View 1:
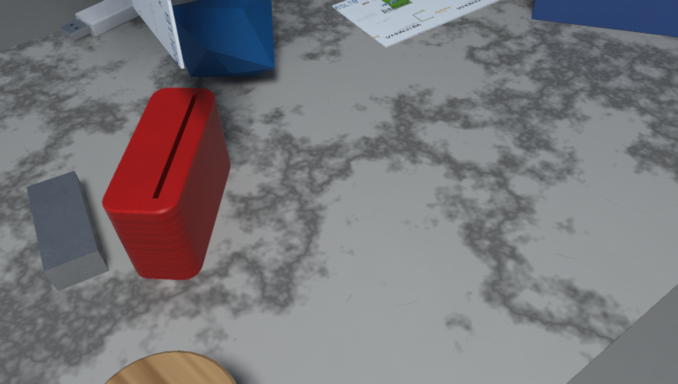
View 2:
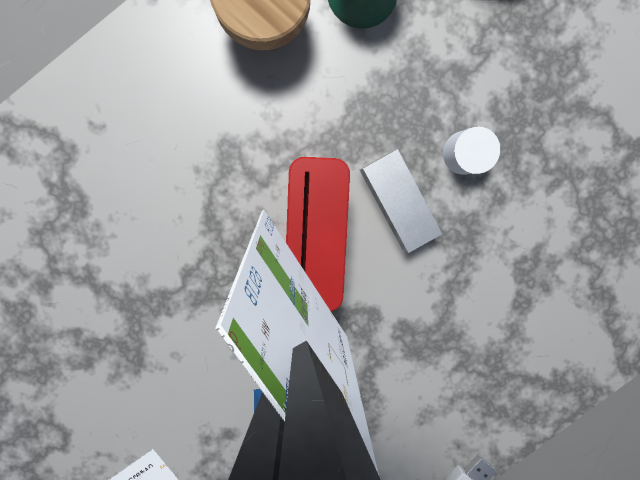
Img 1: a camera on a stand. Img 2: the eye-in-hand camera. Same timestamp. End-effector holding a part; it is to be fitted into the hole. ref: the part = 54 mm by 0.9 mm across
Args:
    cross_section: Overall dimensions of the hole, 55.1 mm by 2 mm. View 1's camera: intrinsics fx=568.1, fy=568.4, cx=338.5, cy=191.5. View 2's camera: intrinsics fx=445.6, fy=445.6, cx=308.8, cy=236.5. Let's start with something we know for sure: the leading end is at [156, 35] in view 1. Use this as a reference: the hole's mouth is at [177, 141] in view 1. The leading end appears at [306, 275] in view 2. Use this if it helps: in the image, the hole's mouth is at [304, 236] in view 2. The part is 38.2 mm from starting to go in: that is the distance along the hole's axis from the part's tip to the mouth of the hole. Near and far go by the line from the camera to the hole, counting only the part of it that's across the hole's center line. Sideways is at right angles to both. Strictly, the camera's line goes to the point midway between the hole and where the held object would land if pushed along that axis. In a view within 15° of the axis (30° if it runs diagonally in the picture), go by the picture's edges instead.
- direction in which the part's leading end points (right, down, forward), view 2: [-0.03, -0.25, 0.97]
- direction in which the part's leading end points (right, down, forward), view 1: [0.01, 0.77, 0.64]
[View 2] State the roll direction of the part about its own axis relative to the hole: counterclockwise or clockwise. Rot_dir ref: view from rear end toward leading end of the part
counterclockwise
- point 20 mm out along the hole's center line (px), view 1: [162, 98]
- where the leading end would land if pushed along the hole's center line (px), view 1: [183, 125]
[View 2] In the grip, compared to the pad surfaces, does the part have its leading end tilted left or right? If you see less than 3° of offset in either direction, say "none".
none
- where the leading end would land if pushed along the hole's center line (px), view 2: [303, 258]
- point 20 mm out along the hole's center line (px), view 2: [305, 242]
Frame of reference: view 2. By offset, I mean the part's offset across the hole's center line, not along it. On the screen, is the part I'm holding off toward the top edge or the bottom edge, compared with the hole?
bottom
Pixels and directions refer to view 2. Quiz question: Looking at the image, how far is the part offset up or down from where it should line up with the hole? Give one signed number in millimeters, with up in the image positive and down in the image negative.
-9 mm
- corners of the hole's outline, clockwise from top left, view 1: [192, 95], [197, 95], [158, 197], [152, 197]
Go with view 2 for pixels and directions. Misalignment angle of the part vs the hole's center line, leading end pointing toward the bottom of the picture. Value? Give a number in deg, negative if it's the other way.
-8
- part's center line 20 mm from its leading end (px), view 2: [307, 298]
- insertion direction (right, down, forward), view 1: [0.03, 0.68, 0.74]
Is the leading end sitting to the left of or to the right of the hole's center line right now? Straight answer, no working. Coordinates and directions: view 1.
right
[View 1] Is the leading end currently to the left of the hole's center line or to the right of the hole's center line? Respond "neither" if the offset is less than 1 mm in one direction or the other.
right
